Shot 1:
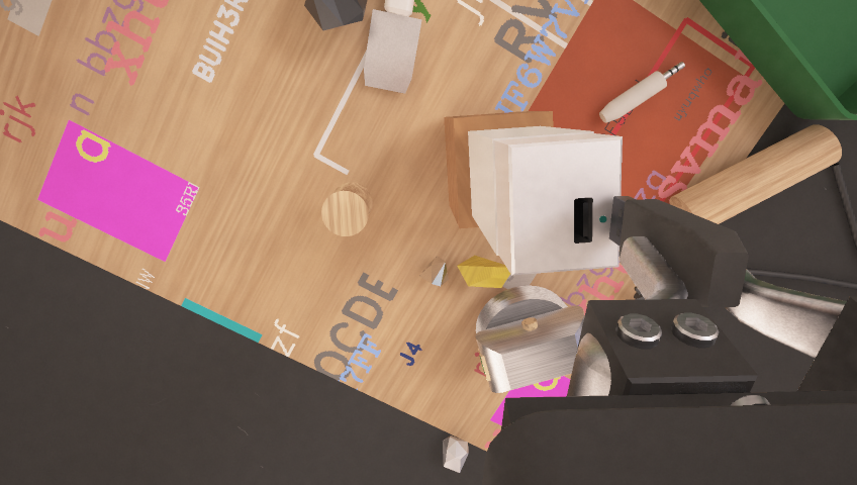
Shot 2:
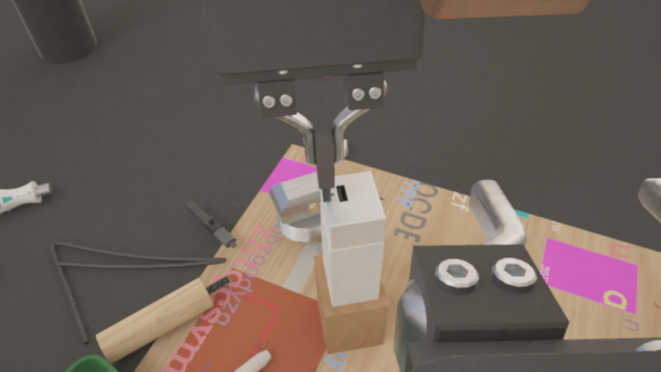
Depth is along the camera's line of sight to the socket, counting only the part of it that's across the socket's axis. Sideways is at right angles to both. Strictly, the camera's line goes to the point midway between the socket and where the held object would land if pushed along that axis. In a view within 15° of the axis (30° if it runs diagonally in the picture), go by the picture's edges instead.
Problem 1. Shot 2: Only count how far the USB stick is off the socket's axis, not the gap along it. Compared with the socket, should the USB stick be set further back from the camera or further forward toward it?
Further back

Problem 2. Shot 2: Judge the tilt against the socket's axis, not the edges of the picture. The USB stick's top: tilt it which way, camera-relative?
Toward the camera.

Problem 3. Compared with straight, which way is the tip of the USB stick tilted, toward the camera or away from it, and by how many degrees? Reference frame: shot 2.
Toward the camera, 2°

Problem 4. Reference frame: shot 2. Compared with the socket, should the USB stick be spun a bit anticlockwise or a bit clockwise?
anticlockwise

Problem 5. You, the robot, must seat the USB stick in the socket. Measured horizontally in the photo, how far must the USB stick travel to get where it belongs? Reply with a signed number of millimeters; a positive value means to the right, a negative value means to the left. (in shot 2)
+9.0 mm

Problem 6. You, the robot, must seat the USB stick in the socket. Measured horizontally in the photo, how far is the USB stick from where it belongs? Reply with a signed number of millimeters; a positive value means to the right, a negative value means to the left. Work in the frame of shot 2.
-9.0 mm

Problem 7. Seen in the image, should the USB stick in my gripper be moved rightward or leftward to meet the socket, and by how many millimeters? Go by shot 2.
Rightward, 9.0 mm
